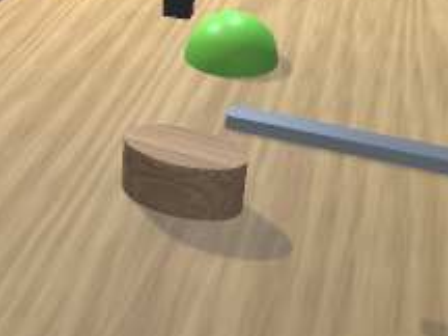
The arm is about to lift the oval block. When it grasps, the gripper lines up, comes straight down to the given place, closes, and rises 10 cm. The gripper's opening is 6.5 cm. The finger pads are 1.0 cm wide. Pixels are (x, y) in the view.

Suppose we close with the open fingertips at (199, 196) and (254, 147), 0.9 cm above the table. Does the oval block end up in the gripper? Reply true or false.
false
